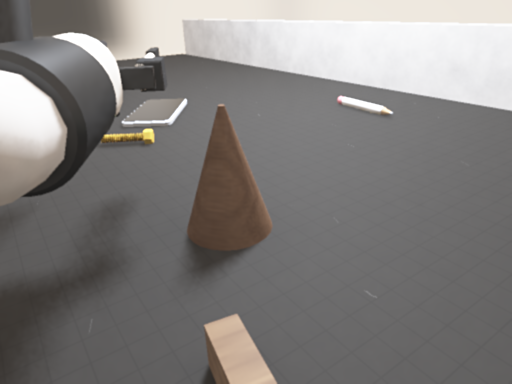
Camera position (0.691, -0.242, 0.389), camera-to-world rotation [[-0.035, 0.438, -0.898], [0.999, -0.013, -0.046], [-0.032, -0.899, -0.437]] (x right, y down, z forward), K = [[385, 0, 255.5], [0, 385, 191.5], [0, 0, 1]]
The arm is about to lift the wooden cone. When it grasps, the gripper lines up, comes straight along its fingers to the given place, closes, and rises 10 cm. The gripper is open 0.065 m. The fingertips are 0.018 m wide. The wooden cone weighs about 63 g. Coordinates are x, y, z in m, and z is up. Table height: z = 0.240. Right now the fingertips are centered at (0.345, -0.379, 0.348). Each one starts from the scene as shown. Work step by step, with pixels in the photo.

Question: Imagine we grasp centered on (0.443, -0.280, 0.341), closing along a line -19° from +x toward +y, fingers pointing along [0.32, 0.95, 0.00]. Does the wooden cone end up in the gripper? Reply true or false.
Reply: Open fingertips: (186, 102) and (232, 81)
Their height above the table: 0.101 m
Way in: clear.
Between the pads: nothing. They close 0.008 m to the side of it.
Answer: false

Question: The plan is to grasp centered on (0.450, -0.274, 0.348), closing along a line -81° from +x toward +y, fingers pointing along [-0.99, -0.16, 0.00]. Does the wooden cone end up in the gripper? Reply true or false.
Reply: Open fingertips: (165, 83) and (272, 77)
Their height above the table: 0.108 m
Way in: clear.
Between the pads: nothing. They close 0.025 m to the side of it.
Answer: false
